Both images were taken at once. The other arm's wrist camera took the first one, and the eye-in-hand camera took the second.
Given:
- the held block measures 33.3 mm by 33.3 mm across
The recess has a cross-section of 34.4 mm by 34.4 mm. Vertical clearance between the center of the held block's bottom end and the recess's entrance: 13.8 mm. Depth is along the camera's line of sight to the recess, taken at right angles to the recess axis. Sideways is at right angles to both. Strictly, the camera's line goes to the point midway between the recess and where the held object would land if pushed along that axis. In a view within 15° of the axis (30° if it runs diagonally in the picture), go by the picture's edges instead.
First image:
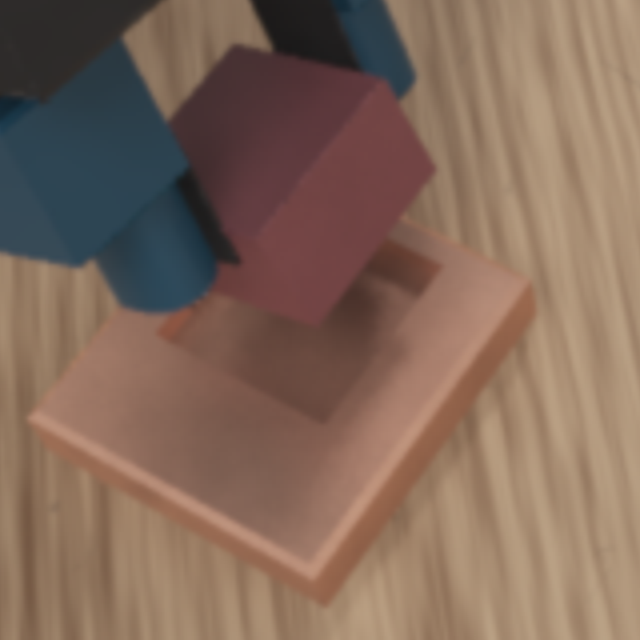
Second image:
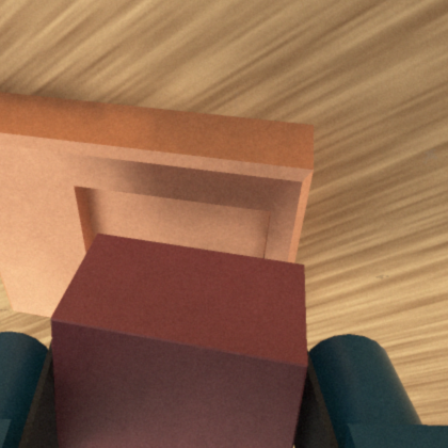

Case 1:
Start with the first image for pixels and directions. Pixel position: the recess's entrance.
(300,299)
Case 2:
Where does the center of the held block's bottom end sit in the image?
(303,225)
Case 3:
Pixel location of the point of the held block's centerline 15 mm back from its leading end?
(261,162)
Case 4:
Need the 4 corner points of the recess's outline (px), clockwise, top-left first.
(277,182), (444,265), (324,425), (154,334)
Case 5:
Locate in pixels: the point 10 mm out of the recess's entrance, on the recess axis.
(288,267)
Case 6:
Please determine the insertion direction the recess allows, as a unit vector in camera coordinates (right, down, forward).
[0.06, 0.50, 0.86]
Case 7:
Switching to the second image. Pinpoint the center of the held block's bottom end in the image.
(191,329)
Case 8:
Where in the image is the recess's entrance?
(171,259)
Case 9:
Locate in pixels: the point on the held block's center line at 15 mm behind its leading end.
(176,399)
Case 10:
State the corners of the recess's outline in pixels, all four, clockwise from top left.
(73,185), (271,211), (255,322), (93,295)
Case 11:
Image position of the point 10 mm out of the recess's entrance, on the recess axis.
(160,305)
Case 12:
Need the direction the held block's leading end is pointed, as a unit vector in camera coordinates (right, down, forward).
[0.21, -0.37, 0.90]
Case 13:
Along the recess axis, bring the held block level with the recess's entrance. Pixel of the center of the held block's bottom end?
(203,262)
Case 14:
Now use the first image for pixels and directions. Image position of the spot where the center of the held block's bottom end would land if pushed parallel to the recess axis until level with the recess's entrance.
(319,271)
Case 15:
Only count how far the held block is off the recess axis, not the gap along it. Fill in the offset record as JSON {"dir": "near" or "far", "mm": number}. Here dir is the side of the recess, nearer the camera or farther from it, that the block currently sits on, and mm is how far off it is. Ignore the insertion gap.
{"dir": "far", "mm": 4.1}
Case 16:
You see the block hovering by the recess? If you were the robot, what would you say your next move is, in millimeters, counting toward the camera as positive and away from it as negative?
+4.1 mm
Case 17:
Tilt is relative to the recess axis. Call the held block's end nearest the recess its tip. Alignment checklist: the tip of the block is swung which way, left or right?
right
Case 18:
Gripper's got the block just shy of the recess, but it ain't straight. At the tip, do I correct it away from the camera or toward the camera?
Away
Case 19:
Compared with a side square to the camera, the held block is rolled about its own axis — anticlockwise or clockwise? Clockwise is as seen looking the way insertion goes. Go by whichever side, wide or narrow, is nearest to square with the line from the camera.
Anticlockwise
